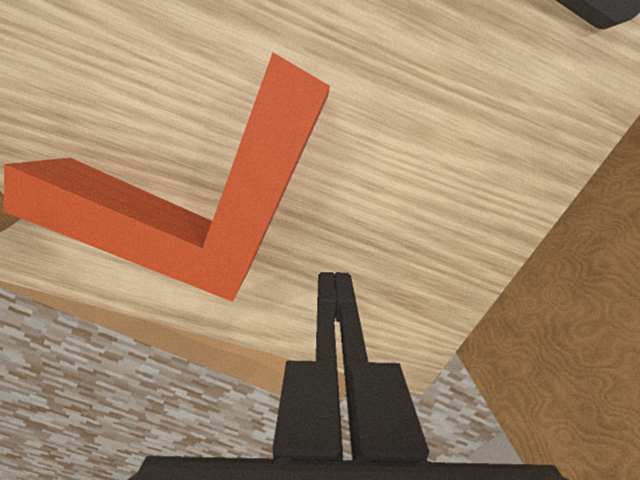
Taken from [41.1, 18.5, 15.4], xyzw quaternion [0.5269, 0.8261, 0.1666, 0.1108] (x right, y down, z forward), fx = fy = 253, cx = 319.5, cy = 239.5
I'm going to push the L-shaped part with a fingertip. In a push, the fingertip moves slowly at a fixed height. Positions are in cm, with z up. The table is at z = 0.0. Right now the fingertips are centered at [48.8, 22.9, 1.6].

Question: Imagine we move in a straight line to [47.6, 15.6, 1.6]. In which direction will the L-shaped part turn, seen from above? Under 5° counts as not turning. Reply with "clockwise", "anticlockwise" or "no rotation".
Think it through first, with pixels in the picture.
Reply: The push goes from [333, 282] to [229, 219].
In the picture, it goes mostly left.
The center of mass is at [199, 205].
The push's line passes through the center of mass.
Pushing left, through the center of mass, slides it with almost no turn.
Answer: no rotation

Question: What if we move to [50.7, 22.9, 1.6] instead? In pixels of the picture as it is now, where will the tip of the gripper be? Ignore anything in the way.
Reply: [321, 304]

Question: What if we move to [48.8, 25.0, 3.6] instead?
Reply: [367, 314]
